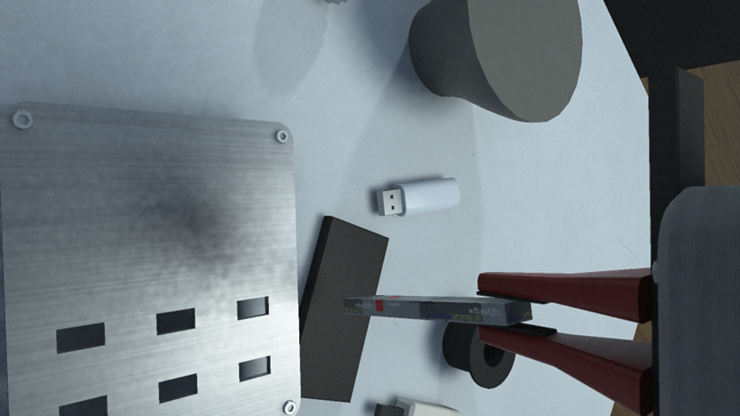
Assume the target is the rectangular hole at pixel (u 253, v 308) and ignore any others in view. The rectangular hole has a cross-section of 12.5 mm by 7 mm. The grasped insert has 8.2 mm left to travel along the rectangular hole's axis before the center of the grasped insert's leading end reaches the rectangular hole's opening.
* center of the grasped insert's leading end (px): (355, 304)
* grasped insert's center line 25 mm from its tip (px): (395, 306)
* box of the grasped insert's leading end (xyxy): [342, 294, 367, 313]
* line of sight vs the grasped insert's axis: 35.1°
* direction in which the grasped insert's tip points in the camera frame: [-0.60, 0.12, 0.79]
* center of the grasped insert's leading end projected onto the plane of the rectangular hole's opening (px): (342, 301)
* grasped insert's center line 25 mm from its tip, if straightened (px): (398, 314)

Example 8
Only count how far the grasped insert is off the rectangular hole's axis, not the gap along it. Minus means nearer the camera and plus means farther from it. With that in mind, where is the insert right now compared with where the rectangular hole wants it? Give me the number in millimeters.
+38.7 mm

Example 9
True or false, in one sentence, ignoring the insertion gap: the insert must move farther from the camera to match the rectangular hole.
False, it must not move farther from the camera.

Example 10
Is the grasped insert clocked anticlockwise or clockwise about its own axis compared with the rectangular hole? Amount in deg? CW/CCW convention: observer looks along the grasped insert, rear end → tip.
0.9° clockwise

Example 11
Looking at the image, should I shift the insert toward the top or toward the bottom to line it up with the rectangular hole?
Shift it toward the bottom of the image.

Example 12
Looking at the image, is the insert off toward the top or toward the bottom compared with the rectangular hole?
It's off toward the top of the image.

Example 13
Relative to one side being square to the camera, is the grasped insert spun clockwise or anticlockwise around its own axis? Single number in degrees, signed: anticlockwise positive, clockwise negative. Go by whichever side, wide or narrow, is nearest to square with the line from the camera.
+9.7

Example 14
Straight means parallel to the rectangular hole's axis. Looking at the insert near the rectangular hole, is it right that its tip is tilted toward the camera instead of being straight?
No

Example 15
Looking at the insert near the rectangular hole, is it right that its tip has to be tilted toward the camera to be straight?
Yes

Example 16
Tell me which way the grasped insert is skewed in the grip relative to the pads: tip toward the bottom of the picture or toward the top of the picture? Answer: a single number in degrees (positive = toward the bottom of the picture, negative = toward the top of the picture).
+6.7

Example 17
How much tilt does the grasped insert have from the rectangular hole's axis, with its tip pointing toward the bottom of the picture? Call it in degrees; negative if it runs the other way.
+5.6

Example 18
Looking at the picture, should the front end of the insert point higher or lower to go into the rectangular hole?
higher
